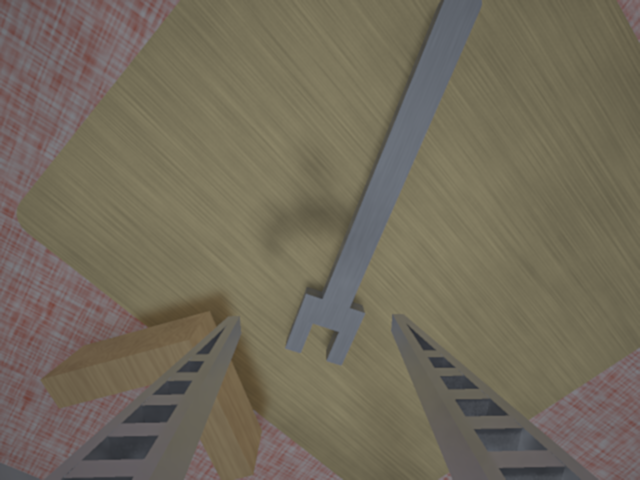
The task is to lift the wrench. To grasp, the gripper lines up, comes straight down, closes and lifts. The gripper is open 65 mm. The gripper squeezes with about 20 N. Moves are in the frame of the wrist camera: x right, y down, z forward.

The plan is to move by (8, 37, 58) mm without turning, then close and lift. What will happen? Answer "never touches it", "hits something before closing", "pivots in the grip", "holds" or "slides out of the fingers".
pivots in the grip

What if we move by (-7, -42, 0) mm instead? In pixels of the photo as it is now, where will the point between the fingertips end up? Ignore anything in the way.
(299, 224)

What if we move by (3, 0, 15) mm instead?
(323, 314)

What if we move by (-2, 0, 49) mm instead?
(314, 299)

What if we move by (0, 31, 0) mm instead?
(316, 394)
